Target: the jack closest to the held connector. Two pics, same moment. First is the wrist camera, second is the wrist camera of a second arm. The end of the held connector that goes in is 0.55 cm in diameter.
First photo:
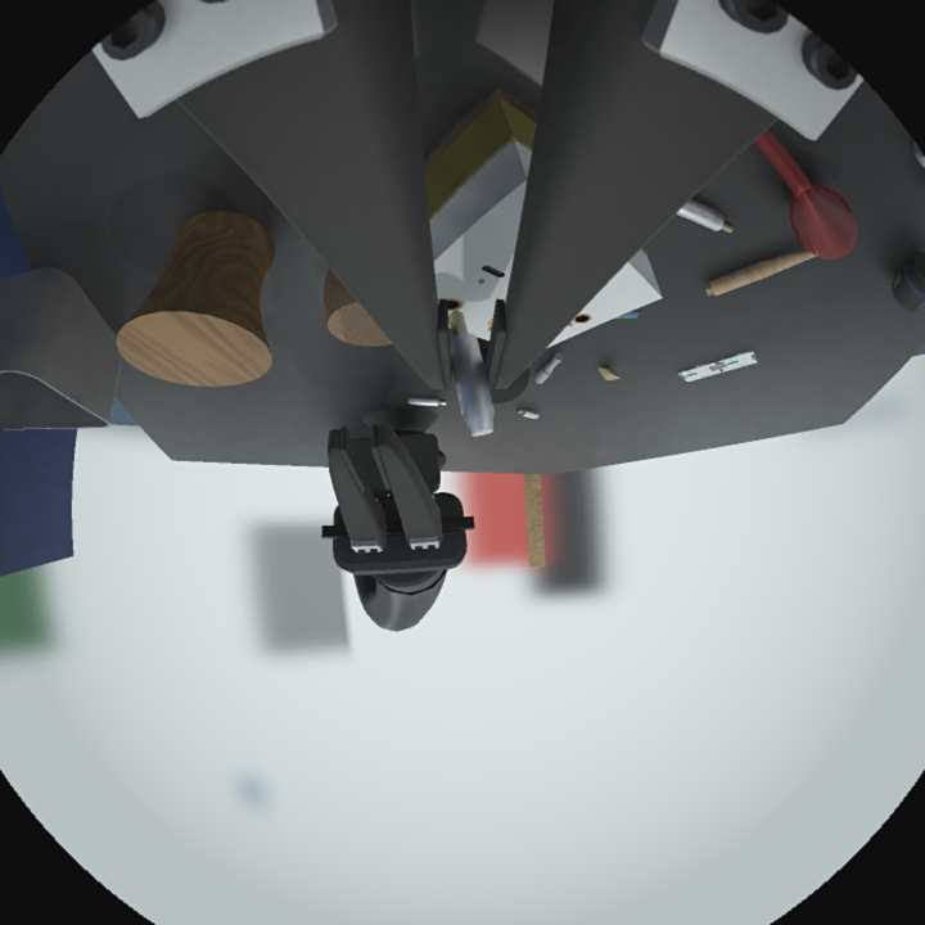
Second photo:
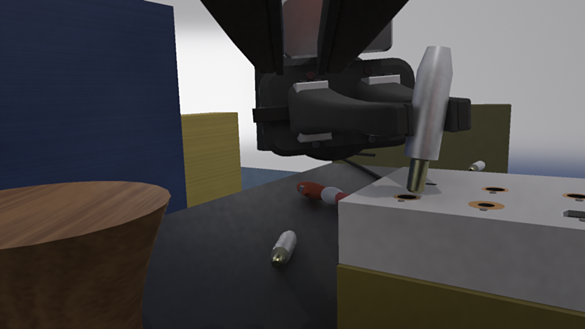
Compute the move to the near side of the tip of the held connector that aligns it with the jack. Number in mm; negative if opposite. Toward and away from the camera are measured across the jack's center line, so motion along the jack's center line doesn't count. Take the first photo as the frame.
3

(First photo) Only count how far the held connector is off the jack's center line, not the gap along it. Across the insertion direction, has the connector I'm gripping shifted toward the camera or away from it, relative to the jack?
It has shifted away from the camera.

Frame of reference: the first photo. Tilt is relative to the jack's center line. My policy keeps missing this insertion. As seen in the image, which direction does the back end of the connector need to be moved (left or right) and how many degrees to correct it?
Left, 8 degrees

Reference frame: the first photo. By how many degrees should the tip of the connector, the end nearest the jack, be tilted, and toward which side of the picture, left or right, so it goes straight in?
8° to the right

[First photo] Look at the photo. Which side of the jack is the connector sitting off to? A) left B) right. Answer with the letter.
B

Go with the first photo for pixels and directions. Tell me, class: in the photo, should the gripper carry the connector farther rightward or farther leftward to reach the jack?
It should carry it farther leftward.
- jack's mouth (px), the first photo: [450, 304]
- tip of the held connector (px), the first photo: [455, 314]
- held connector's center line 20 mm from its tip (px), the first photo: [467, 364]
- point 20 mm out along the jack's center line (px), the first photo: [453, 355]
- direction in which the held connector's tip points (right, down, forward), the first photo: [-0.20, -0.97, 0.13]
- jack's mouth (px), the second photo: [406, 197]
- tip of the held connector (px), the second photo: [414, 191]
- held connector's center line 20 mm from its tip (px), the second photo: [425, 127]
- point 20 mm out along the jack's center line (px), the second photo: [407, 134]
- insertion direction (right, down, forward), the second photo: [0.03, 0.99, 0.16]
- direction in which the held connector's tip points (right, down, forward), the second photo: [-0.12, 0.98, 0.16]
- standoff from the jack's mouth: 2 mm
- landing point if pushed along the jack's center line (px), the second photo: [414, 198]
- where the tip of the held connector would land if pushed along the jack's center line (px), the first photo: [455, 308]

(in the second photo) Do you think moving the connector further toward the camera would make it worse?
Yes

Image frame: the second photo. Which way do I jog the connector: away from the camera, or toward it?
away
